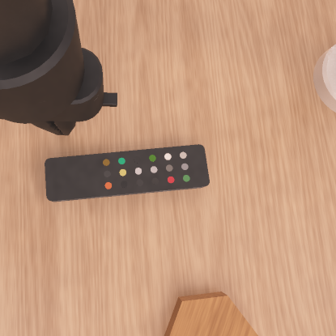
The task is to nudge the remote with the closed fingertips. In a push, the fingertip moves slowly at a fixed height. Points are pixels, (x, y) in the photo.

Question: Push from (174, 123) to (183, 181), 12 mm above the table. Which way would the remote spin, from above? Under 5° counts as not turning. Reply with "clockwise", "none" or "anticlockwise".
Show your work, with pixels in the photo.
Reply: In the photo, it goes mostly down.
The center of mass is at (126, 173).
The push's line passes right of the center of mass.
Pushing down, right of the center of mass, turns it clockwise.
Answer: clockwise
